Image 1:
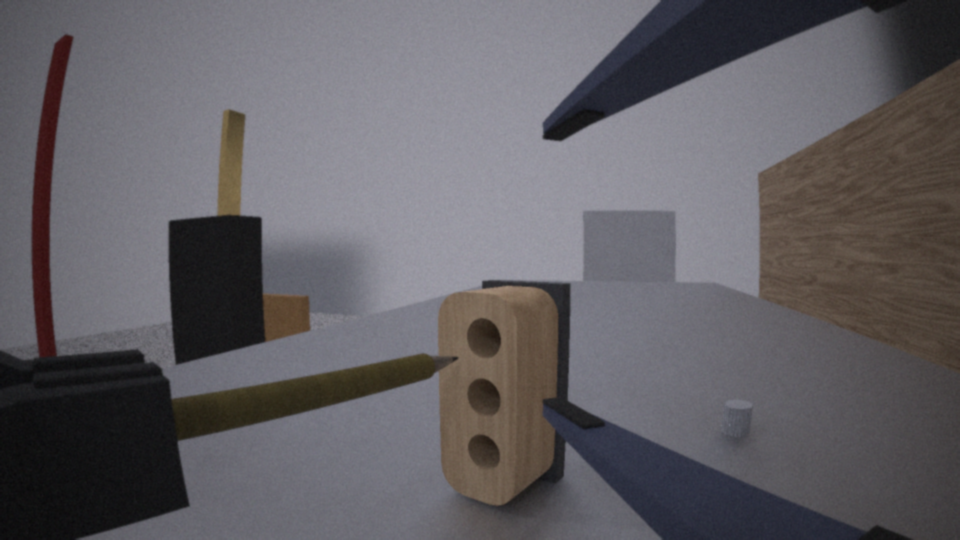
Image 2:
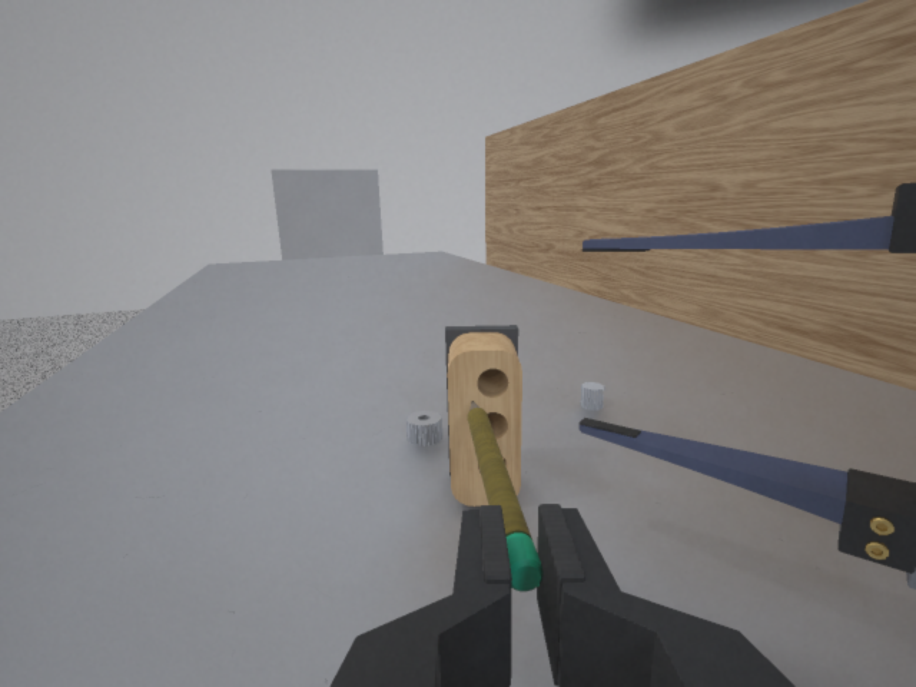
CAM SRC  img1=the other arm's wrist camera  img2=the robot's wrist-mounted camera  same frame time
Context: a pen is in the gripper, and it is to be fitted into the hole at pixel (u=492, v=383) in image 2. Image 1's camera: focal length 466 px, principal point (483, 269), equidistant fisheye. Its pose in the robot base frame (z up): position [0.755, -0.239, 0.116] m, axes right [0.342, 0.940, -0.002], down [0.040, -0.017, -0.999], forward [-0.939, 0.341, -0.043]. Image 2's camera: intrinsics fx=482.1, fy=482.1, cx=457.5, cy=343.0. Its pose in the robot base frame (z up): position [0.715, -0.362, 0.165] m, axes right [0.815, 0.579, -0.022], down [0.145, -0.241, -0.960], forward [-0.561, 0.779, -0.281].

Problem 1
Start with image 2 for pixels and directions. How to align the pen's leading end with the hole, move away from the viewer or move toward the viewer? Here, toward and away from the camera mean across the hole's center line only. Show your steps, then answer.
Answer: Image 2: leading end at (472, 401), hole at (492, 383)
Image 1: leading end at (457, 357), hole at (483, 338)
Let g be the gap along the axis, d the offset away from image 2's camera, and s the offset to the right in image 2
s ≈ -10.2 mm
In image 2 it looks 6.5 mm out along the axis: 0.36 g + 0.93 d + 0.06 s = 6.5
In image 1 it looks 10.7 mm out along the axis: 0.59 g + 0.18 d - 0.78 s = 10.7
Solving: g = 2.6 mm, d = 6.6 mm
Answer: Toward

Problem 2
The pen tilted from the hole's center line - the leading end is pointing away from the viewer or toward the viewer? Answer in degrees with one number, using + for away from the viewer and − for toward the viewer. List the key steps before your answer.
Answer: If it were straight, the pen would be seen about 23° from end-on
It's seen about 21° from end-on
Its rear end leans 23 - 21 = 2° toward the viewer, so its leading end points away from the viewer
Answer: +2

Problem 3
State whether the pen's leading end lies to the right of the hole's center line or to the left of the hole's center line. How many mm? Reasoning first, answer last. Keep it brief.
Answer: Leading end at (472, 401), hole at (492, 383)
Gap along the axis ≈ 2.5 mm
Pushed straight in, it lands at (472, 399)
Its miss has a component of 22.2 px to the left
Scale that way ≈ 2.18 px/mm
Offset = 22.2 / 2.18 = 10.2 mm
Answer: 10.2 mm left

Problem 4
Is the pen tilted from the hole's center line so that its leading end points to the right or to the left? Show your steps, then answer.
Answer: Leading end at (472, 401)
50 mm back along its center line: (487, 449)
If it were straight, that would be at (475, 456)
The difference has a component of 11.9 px to the right
At about 2.81 px/mm, that's 11.9 / 2.81 = 4.2 mm
Its rear end leans asin(4.2 / 50) = 5° that way, so its leading end points to the left
Answer: Left

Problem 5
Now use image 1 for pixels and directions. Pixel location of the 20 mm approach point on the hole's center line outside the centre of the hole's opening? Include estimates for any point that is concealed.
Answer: (446, 348)

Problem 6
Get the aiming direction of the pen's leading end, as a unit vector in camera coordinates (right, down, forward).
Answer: [0.50, 0.02, 0.86]

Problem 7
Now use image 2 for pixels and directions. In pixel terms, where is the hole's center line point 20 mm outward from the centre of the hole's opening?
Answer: (495, 400)

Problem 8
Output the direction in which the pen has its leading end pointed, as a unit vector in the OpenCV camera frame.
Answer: [-0.07, -0.22, 0.97]

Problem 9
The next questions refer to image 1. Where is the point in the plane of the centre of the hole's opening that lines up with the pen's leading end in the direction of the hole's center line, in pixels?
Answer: (461, 356)

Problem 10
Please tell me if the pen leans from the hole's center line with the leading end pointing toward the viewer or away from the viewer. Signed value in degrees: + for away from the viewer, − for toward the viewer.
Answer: +5

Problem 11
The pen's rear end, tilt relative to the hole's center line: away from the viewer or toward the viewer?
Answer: Toward
